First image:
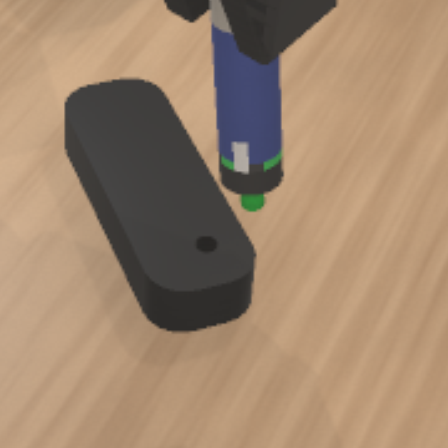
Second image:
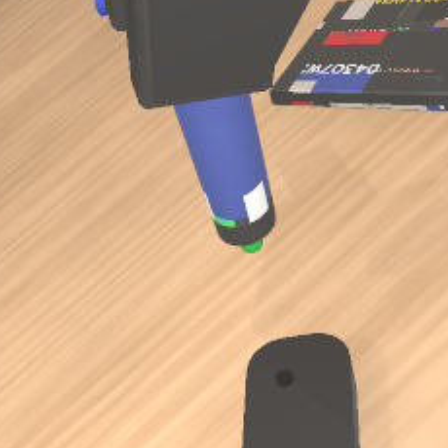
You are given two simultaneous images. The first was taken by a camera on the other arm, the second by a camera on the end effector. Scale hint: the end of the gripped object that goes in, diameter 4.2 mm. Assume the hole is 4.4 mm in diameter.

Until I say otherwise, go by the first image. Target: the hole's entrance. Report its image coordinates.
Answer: (206, 244)
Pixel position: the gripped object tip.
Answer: (252, 204)
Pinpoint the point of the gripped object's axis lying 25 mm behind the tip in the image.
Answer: (247, 85)
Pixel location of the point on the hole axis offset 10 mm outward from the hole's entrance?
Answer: (209, 205)
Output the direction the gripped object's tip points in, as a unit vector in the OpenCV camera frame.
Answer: [0.02, 0.85, 0.53]
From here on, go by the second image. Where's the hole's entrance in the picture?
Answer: (284, 378)
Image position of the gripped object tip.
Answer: (252, 245)
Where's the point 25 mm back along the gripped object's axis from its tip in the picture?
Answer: (221, 134)
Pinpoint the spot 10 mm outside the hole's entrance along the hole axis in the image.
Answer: (273, 349)
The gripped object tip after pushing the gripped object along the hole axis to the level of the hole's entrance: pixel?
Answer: (279, 322)
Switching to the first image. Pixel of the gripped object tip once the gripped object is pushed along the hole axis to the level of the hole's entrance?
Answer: (243, 297)
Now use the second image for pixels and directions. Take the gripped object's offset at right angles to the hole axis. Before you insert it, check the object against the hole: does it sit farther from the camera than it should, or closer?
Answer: Farther
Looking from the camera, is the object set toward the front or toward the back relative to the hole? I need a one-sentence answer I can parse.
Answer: It is set toward the back.
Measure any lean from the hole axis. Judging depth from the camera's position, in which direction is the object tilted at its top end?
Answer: Toward the camera's position
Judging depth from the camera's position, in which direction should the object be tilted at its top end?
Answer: Away from the camera's position
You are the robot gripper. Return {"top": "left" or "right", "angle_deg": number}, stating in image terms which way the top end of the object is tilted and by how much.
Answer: {"top": "right", "angle_deg": 2}
